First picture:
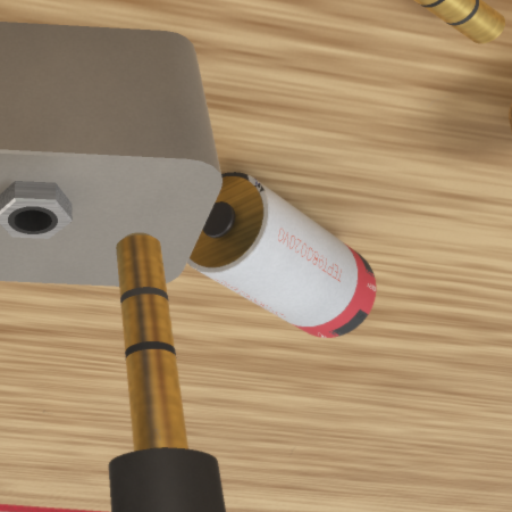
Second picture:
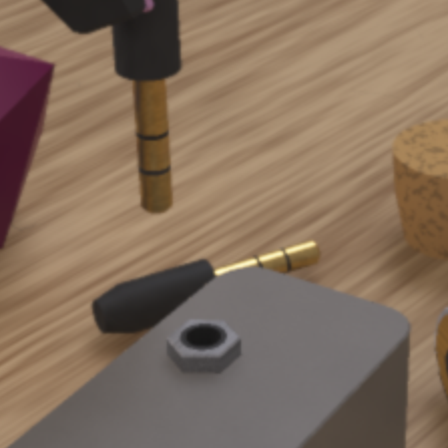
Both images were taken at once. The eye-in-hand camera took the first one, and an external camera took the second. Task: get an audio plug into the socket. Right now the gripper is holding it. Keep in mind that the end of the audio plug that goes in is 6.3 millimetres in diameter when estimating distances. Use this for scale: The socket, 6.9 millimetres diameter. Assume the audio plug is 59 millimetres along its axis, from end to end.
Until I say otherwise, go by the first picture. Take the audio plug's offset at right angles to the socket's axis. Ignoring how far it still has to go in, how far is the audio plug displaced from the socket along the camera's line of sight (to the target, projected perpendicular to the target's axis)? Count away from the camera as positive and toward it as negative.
-17.6 mm
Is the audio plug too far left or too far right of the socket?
right
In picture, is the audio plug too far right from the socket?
Yes
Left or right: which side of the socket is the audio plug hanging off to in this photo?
right
